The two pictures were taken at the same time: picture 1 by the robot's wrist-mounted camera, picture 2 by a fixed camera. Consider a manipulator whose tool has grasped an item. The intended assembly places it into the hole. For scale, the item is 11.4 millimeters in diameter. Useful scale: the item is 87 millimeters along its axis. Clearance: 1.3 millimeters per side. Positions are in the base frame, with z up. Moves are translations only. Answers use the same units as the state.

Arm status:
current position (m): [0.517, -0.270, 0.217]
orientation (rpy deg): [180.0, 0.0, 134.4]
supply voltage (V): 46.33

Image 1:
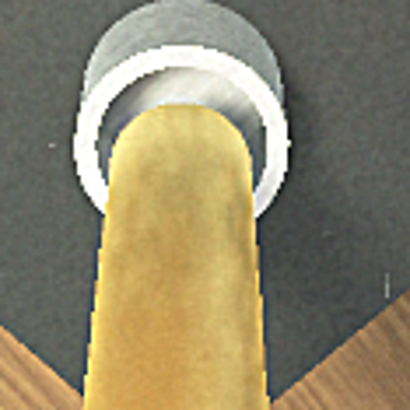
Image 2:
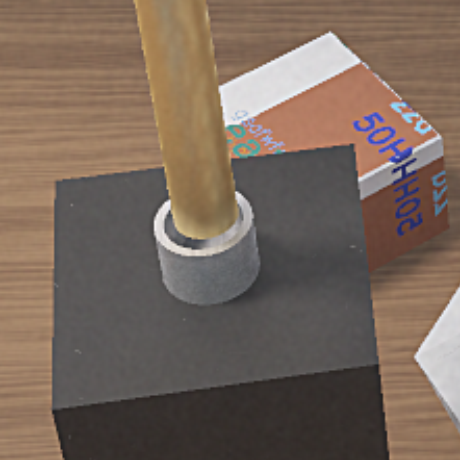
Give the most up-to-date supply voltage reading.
46.33 V
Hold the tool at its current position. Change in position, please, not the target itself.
[0.000, 0.000, 0.000]
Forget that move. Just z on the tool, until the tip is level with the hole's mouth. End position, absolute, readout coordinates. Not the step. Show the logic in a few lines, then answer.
Now at [0.517, -0.270, 0.217]
Move by [0.000, 0.000, -0.002]
x: 0.517 + 0.000 = 0.517
y: -0.270 + 0.000 = -0.270
z: 0.217 - 0.002 = 0.215
Final answer: [0.517, -0.270, 0.215]
